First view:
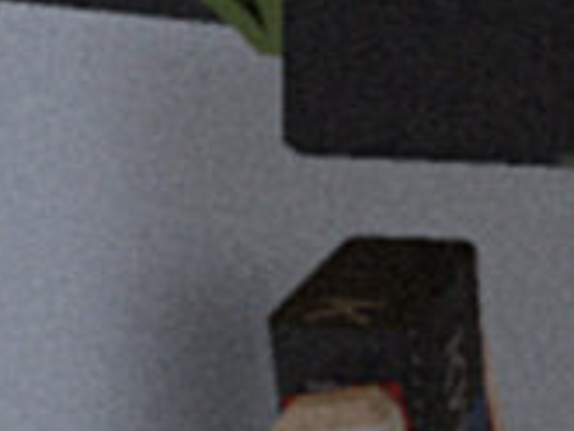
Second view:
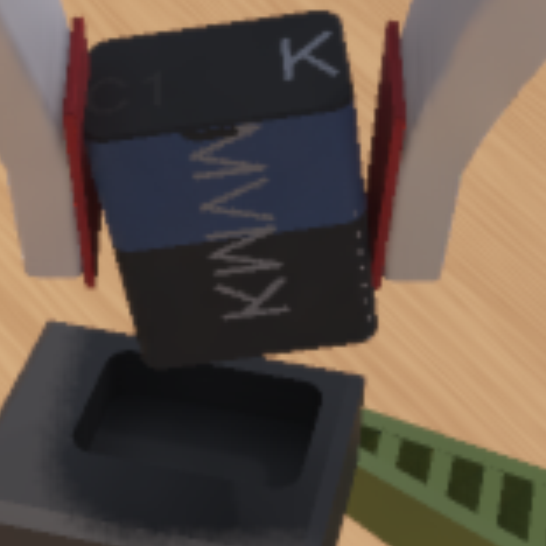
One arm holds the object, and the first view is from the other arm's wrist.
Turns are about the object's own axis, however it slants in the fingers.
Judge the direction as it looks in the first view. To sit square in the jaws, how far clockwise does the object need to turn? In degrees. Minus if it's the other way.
-2.9
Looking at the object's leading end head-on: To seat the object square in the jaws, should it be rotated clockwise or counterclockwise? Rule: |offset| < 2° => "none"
Counterclockwise
